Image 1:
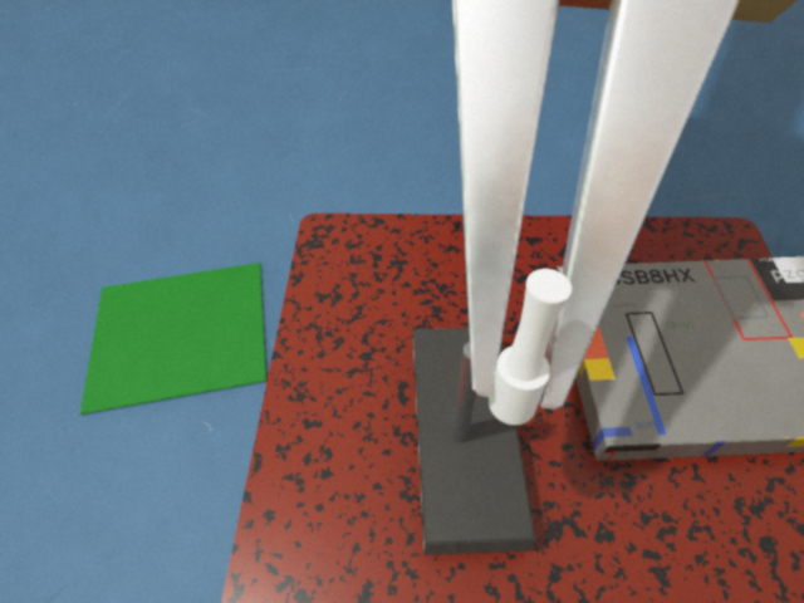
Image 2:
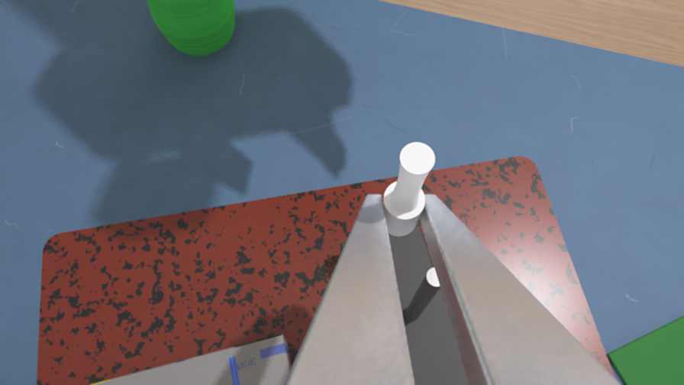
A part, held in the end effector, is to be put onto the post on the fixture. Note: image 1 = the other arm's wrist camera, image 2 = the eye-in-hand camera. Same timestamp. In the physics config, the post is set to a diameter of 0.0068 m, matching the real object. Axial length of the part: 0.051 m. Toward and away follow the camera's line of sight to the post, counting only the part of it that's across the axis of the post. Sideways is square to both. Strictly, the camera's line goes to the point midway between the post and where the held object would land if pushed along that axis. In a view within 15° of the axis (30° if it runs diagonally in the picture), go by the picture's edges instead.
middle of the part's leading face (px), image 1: [512, 404]
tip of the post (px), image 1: [473, 350]
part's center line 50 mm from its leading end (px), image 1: [547, 289]
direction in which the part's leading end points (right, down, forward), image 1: [0.01, 0.63, 0.77]
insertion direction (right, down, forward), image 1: [0.02, 0.60, 0.80]
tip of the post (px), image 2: [436, 276]
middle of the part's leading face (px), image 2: [398, 218]
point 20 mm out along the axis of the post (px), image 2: [446, 260]
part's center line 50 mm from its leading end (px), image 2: [416, 160]
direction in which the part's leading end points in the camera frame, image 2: [0.00, 0.36, 0.93]
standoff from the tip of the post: 6.2 mm
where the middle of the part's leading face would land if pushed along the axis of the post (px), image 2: [396, 224]
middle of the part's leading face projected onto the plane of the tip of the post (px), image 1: [509, 413]
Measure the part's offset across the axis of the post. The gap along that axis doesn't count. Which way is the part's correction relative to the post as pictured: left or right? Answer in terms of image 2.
Right
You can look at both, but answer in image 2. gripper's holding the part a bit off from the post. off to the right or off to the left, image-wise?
to the left
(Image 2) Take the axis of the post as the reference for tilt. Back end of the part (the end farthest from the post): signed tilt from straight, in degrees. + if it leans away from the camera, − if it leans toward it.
-2°
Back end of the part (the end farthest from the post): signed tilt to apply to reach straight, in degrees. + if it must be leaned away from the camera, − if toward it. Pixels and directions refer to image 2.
2°
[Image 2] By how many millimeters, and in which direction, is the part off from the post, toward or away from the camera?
12.0 mm away from the camera
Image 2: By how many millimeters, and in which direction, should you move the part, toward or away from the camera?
12.0 mm toward the camera
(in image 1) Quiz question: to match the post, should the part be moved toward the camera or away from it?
Away from it
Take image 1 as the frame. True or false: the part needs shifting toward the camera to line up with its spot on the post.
False
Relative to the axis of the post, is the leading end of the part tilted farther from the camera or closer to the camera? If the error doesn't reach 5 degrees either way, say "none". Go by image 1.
none
